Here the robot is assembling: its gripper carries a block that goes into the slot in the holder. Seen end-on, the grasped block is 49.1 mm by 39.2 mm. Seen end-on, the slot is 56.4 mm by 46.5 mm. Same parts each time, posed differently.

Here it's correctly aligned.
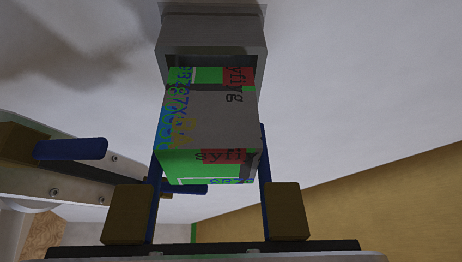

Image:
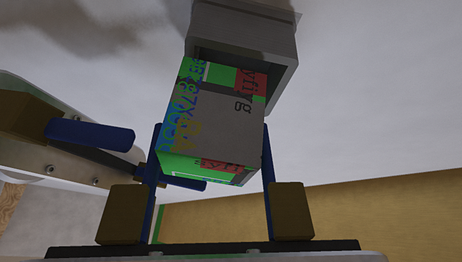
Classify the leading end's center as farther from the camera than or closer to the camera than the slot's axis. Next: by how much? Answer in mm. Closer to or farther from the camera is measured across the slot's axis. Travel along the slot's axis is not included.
Closer, 1 mm
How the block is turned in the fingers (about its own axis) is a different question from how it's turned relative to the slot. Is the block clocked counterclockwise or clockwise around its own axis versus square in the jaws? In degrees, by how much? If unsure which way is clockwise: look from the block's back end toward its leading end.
Clockwise, 8.1 deg
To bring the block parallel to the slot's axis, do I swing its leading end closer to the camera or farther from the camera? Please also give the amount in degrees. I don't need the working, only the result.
Farther, 5.9 deg
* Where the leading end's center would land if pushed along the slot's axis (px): (222, 81)
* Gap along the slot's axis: 4 mm

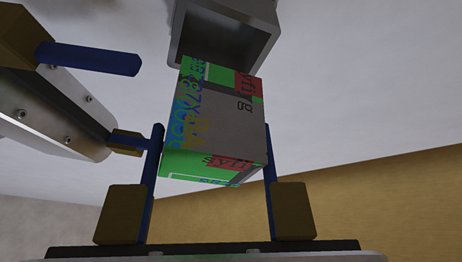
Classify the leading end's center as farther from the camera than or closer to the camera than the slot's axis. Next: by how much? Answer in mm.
Farther, 9 mm
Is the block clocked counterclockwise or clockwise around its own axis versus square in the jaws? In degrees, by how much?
Clockwise, 18.7 deg
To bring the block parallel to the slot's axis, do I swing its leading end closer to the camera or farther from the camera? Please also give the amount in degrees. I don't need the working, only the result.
Farther, 3.0 deg
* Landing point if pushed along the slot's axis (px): (216, 59)
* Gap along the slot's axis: 29 mm

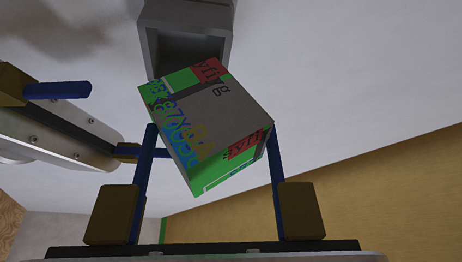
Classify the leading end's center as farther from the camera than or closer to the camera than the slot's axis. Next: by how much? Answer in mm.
Closer, 7 mm
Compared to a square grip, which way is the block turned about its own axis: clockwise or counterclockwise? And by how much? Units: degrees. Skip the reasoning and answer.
Clockwise, 0.8 deg
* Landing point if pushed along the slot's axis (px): (188, 52)
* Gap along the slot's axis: 45 mm

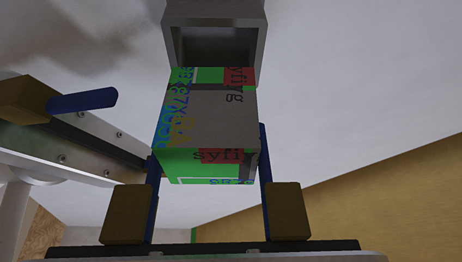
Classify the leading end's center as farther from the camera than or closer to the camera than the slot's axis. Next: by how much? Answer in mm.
Farther, 7 mm
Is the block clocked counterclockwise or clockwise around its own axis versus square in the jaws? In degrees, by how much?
Counterclockwise, 1.7 deg
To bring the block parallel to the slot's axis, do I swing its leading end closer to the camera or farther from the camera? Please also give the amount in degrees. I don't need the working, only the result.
Farther, 1.3 deg
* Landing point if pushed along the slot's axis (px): (215, 67)
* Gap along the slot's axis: 25 mm

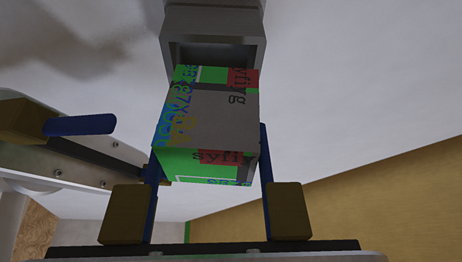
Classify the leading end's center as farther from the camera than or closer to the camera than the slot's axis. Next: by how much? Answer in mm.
0 mm
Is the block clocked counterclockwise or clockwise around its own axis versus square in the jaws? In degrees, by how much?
0.0 deg
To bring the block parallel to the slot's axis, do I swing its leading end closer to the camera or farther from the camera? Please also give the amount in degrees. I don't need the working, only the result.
Farther, 0.7 deg
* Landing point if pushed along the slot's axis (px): (218, 73)
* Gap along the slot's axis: 17 mm
